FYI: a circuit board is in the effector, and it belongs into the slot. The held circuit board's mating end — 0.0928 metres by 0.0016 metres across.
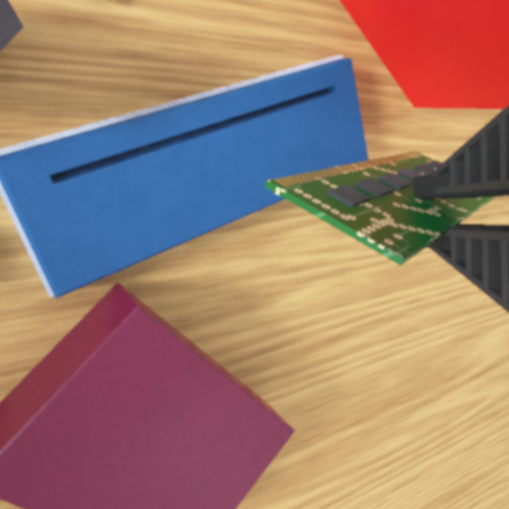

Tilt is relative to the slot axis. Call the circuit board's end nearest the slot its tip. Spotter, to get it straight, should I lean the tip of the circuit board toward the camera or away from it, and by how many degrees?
Away from the camera, 26.1°
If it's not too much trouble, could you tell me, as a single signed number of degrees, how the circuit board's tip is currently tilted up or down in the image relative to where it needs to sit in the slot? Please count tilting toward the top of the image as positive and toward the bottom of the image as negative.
+17.2°
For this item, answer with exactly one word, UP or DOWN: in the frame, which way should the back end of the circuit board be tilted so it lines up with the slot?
UP
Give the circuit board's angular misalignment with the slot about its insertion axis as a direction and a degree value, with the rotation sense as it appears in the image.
clockwise 19.9 deg
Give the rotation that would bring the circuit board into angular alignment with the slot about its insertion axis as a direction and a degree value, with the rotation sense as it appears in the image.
anticlockwise 19.9 deg
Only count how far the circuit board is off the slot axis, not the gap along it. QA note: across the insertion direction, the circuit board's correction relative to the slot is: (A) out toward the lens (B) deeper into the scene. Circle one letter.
A
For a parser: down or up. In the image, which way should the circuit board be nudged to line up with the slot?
up
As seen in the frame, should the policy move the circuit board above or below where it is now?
Above
